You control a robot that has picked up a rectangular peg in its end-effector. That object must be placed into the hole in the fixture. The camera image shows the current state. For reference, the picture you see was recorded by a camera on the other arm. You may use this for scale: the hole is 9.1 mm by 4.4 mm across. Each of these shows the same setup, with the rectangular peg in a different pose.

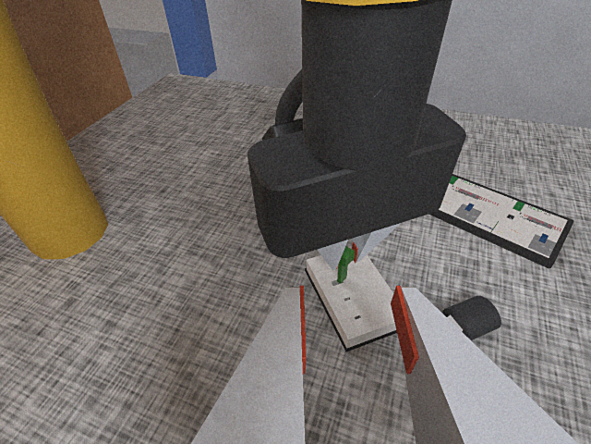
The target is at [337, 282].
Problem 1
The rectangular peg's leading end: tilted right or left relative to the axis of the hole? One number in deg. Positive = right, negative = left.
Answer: 1
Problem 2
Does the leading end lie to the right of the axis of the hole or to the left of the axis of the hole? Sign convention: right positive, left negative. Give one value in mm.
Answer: 3.2
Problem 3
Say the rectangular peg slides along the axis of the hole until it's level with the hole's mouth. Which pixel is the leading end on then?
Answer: [341, 280]

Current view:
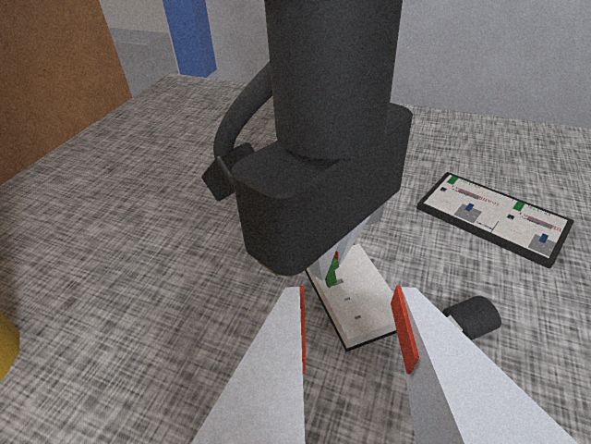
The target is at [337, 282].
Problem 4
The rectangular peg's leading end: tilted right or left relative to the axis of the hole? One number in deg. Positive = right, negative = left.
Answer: 9
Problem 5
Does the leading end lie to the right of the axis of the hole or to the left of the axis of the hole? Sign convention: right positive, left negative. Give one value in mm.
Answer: -4.2
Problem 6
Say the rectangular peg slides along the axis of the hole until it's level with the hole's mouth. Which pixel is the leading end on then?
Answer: [331, 284]

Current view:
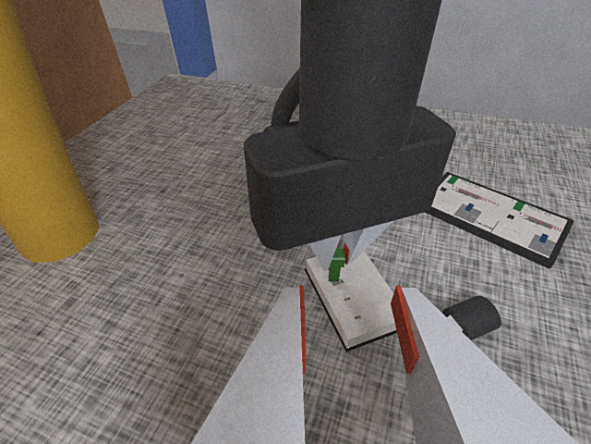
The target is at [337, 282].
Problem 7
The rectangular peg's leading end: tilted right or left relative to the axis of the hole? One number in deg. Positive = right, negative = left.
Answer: -2
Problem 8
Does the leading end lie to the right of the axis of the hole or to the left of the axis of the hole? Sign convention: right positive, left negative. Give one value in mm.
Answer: -3.2
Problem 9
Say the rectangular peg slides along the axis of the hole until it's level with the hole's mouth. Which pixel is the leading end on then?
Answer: [333, 280]

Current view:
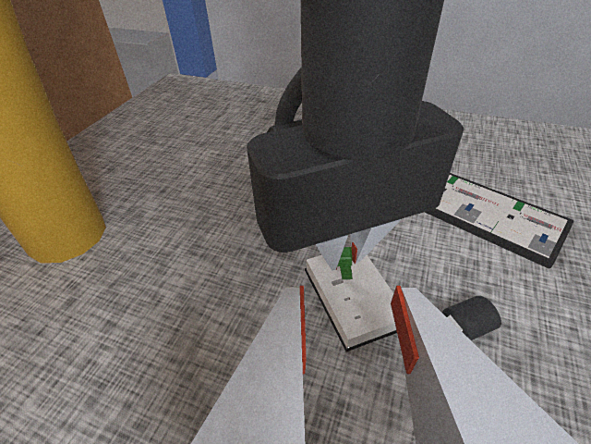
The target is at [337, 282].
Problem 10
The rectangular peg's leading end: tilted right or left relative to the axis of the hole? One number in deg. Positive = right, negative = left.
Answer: 9
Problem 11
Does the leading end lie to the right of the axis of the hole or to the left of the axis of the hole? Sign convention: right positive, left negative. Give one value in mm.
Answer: 7.1
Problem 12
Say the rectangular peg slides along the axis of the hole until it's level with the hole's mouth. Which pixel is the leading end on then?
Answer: [347, 280]

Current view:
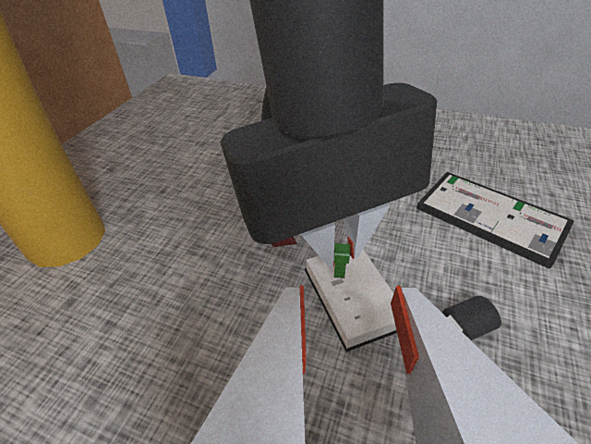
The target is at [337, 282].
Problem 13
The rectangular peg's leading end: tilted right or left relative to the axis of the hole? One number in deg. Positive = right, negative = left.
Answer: 0
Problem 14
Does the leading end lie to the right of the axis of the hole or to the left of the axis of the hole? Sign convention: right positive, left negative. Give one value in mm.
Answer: 1.0
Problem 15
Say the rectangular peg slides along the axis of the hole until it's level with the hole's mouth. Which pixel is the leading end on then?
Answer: [338, 284]

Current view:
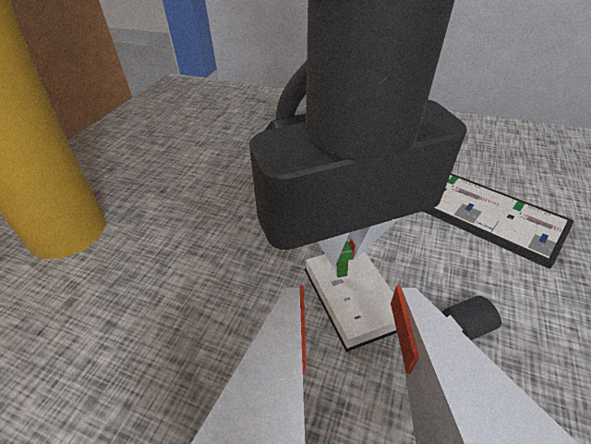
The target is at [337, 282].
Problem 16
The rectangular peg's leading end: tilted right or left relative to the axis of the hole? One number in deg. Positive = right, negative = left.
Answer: 2
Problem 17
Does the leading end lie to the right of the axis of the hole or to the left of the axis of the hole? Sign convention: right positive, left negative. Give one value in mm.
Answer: 2.9
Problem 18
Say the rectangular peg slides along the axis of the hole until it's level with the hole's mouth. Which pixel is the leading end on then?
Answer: [341, 278]

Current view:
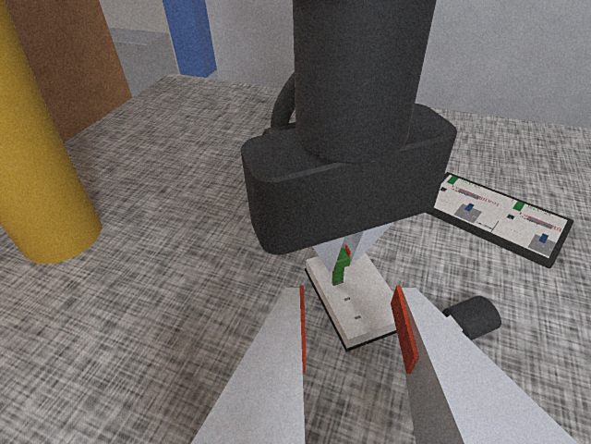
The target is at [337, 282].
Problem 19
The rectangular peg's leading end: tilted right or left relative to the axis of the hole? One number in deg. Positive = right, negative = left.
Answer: 0
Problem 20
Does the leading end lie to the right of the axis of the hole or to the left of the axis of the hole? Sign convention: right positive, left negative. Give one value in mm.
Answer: 0.0
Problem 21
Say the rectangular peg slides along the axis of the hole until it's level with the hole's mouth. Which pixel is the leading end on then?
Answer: [337, 282]

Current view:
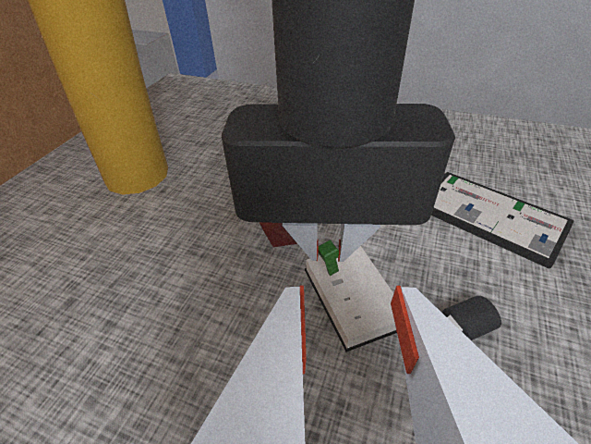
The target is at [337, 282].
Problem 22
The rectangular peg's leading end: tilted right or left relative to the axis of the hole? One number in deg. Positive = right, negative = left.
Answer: 10
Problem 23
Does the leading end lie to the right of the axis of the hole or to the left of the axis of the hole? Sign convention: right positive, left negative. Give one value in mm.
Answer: -3.6
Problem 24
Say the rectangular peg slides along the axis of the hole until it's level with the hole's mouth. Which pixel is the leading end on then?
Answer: [332, 280]
